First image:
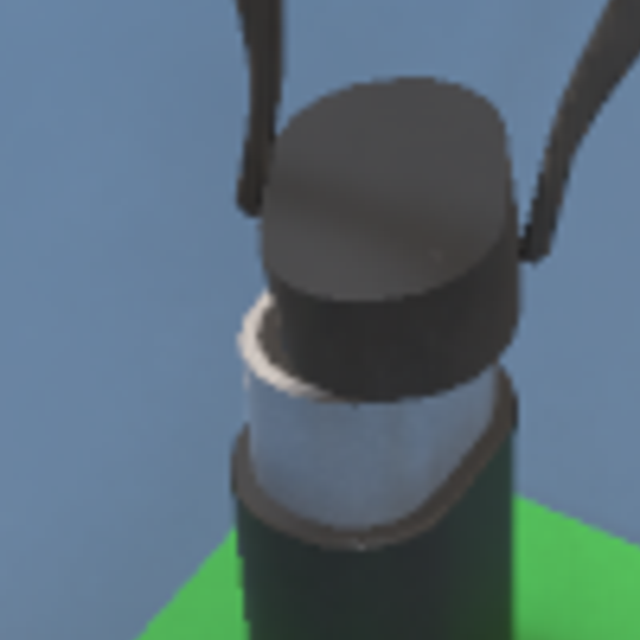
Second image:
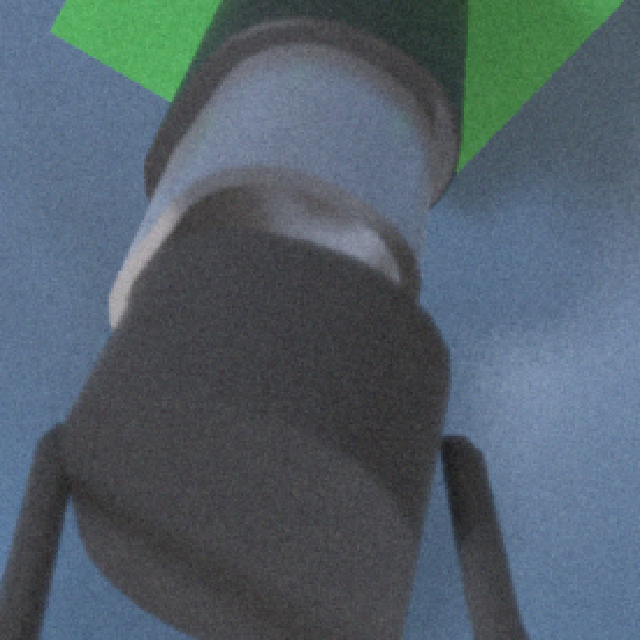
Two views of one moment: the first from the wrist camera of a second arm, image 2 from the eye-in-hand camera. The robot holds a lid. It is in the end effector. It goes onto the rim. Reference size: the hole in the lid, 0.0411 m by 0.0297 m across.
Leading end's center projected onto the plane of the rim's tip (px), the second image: (300, 331)
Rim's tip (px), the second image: (256, 303)
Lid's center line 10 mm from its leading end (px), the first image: (393, 229)
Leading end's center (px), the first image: (403, 283)
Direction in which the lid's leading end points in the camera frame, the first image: [0.11, 0.80, 0.59]
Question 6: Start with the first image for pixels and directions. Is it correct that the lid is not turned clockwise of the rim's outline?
Yes
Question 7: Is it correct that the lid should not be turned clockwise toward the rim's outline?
No
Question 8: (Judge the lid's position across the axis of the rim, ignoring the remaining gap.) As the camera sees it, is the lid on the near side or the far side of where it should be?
the near side
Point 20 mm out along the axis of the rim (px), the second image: (212, 461)
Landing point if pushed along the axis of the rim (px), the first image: (405, 321)
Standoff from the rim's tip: 6.8 mm
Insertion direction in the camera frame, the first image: [0.01, 0.84, 0.55]
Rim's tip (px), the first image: (370, 305)
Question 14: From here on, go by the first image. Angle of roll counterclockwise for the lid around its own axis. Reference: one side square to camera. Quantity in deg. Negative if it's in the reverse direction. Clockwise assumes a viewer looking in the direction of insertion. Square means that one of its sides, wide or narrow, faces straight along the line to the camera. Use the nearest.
-10
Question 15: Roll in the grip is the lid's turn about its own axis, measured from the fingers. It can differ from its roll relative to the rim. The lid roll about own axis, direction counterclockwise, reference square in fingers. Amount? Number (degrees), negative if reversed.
1
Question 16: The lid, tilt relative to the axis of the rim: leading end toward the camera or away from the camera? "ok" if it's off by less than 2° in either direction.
Away
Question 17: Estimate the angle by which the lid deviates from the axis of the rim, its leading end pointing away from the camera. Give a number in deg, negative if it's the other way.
3
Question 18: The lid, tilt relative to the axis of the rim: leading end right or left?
Right
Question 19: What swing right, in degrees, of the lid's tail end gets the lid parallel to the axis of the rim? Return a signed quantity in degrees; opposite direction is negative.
6
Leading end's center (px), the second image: (289, 380)
